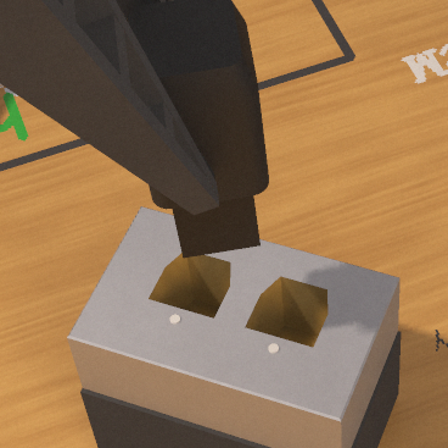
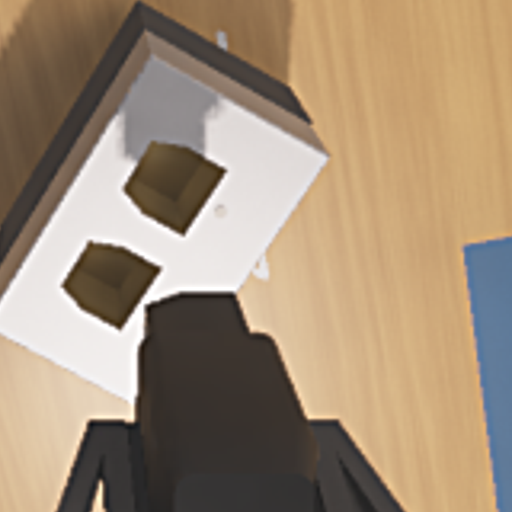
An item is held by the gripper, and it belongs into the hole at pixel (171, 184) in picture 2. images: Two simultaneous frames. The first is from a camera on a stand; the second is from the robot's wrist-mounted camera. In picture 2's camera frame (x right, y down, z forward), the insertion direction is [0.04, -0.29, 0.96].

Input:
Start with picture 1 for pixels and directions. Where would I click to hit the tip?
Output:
[217, 222]
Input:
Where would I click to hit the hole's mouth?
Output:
[291, 309]
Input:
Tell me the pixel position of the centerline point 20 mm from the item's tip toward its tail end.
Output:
[204, 149]
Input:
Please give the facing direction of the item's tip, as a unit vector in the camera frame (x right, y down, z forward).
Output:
[0.06, 0.55, 0.83]
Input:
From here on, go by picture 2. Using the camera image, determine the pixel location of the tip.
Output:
[187, 332]
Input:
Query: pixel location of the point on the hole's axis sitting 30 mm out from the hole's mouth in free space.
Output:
[186, 255]
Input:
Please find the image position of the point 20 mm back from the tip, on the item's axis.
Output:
[207, 406]
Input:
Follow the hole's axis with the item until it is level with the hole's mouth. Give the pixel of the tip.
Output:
[172, 251]
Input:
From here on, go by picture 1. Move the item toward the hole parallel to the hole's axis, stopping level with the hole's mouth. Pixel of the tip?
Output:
[230, 321]
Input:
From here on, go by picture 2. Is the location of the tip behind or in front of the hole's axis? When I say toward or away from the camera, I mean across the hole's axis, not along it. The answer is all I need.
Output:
behind
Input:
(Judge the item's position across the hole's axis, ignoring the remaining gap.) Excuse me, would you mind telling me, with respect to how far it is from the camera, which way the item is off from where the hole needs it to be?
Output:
Too far from the camera
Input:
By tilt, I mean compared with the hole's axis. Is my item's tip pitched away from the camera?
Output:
No.
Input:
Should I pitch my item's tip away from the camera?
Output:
Yes.
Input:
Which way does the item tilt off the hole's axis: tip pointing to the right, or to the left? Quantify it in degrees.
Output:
2° left
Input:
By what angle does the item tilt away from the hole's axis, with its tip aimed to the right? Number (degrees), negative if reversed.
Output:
-2
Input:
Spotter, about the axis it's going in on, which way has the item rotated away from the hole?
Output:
Counterclockwise
